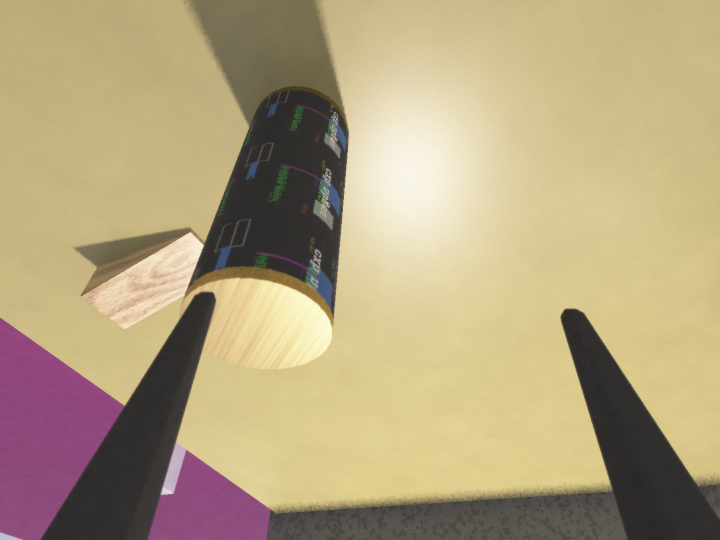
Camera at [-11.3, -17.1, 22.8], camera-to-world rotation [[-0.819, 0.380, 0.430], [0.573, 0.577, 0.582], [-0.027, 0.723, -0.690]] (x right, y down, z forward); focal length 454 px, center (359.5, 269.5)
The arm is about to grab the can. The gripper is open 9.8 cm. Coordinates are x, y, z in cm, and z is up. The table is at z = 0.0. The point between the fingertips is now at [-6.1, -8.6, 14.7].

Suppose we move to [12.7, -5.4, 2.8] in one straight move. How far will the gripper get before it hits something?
About 2.5 cm

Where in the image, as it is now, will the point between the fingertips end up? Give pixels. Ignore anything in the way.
[178, 290]
